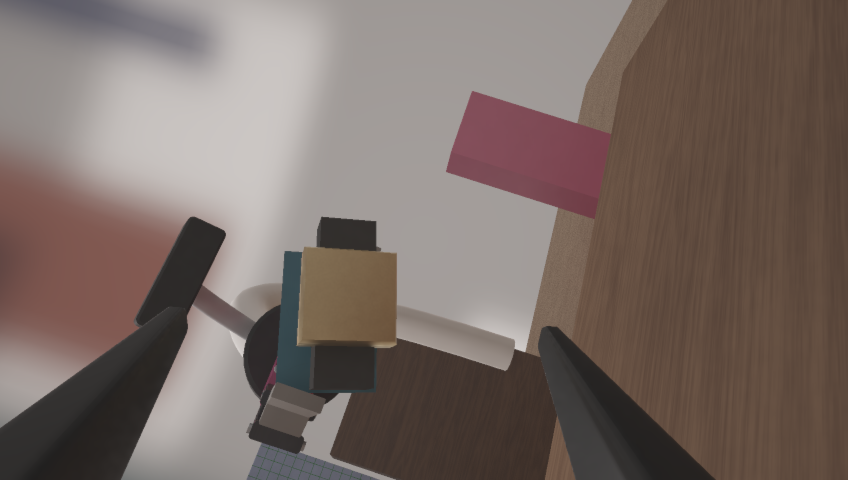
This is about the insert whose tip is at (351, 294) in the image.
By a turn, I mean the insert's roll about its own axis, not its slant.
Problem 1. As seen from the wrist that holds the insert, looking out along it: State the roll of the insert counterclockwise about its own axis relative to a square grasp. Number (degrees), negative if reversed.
-18.7
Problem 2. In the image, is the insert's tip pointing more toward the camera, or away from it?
Toward
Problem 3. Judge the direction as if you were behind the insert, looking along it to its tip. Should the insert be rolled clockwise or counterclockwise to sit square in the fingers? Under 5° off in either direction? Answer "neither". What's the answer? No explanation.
Counterclockwise
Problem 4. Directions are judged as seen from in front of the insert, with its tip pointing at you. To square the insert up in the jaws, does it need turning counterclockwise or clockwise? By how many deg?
18.7° clockwise
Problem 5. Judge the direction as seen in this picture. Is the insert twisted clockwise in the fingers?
No
